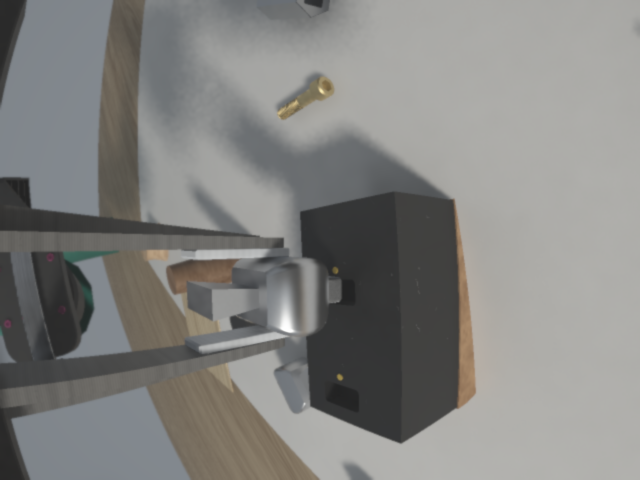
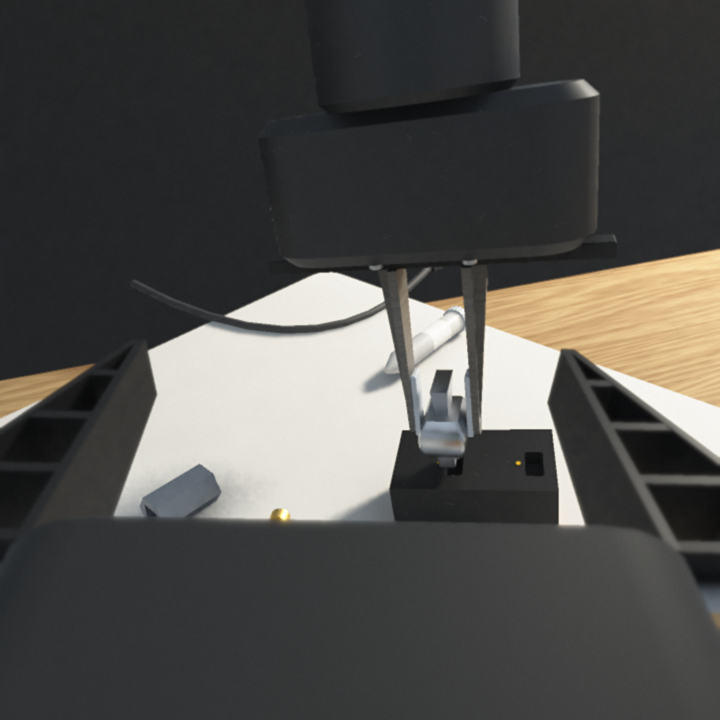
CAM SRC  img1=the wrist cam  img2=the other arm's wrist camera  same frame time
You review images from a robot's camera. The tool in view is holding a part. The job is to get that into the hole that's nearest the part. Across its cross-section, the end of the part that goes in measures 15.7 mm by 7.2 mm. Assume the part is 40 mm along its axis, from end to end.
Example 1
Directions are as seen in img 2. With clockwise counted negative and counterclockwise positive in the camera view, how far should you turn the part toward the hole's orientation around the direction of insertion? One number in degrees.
+3.9°
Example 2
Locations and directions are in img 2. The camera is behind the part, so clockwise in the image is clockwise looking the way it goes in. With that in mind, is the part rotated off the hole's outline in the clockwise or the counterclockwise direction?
It's rotated off in the clockwise direction.
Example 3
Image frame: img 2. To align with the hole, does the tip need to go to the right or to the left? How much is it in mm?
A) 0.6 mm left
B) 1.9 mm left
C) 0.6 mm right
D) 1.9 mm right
D
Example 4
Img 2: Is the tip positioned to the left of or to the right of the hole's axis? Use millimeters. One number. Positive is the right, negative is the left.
-1.9
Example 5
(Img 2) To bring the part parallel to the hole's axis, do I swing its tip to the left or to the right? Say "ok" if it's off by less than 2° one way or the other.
ok
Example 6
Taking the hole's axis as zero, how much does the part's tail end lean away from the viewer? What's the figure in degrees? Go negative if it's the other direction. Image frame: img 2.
0.0
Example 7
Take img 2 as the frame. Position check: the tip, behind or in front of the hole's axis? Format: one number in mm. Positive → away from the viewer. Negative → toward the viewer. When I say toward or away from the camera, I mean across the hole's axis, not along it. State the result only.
-0.2
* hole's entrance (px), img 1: (336, 291)
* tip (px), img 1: (324, 286)
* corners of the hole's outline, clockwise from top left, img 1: (319, 278), (354, 279), (355, 306), (320, 302)
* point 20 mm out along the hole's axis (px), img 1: (282, 298)
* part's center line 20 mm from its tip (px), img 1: (267, 293)
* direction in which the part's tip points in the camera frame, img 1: [0.78, -0.01, 0.63]
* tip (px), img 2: (449, 456)
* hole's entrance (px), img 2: (454, 463)
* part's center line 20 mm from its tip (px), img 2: (445, 419)
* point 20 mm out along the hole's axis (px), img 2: (450, 427)
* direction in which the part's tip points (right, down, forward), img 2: [0.15, 0.86, 0.49]
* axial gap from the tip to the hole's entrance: 4.3 mm
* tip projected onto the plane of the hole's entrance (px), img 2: (450, 463)
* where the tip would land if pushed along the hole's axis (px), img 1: (335, 285)
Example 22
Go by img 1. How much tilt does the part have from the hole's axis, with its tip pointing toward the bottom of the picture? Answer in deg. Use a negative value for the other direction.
0.0
